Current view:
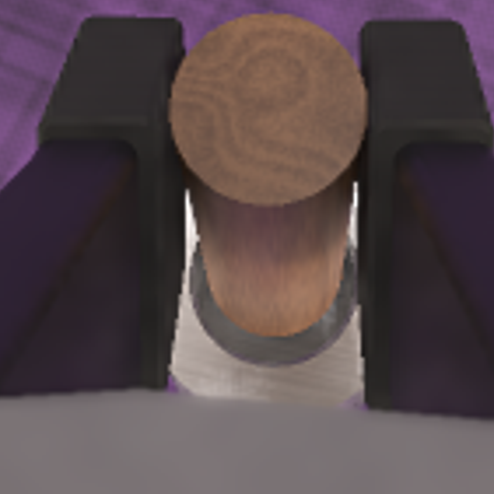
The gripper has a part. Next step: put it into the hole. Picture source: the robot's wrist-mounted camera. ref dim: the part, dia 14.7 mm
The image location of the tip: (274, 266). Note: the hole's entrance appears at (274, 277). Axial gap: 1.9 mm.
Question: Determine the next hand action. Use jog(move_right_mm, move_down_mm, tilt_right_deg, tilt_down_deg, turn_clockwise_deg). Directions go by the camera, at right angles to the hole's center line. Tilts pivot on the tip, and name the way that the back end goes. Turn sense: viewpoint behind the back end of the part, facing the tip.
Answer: jog(0.0, 0.7, 0, 0, 0)
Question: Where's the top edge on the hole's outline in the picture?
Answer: (275, 197)
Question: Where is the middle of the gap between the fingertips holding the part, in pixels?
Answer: (271, 147)
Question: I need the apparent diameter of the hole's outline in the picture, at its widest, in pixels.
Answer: 164 px
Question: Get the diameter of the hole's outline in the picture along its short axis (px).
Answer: 159 px
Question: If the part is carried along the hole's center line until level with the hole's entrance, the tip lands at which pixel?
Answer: (274, 270)
